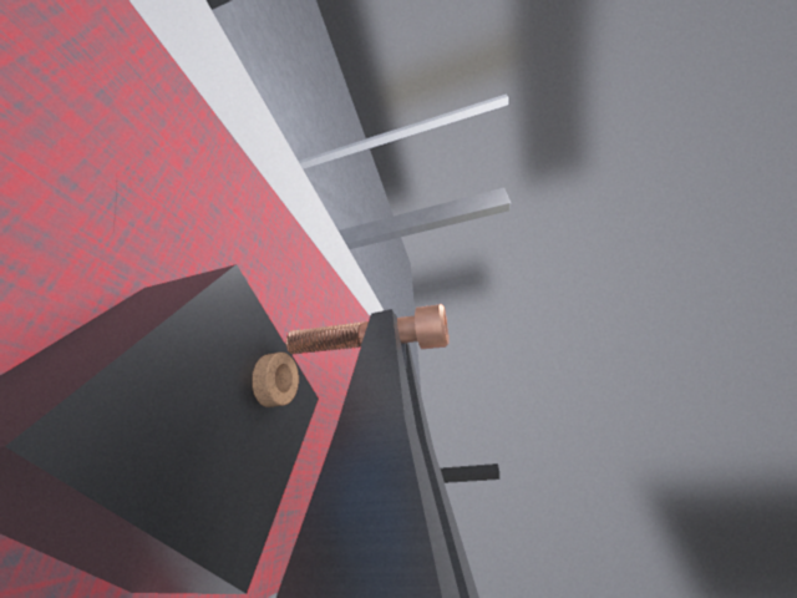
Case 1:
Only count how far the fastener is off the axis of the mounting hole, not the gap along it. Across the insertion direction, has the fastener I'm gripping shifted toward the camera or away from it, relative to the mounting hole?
It has shifted away from the camera.

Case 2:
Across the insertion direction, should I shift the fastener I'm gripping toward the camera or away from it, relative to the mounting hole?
I should shift it toward the camera.

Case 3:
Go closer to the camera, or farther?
Closer.

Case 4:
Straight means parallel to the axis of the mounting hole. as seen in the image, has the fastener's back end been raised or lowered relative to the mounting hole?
it's been lowered.

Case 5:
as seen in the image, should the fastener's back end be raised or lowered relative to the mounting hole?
it should be raised.

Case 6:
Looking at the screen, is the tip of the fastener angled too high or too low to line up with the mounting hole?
Too high

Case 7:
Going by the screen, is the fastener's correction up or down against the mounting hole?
The correction is down on the screen.

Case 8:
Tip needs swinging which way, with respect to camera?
Toward the camera.

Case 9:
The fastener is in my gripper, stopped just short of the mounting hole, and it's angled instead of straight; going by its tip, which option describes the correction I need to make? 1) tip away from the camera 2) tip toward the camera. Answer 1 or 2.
2

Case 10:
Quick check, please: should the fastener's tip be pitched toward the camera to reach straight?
Yes
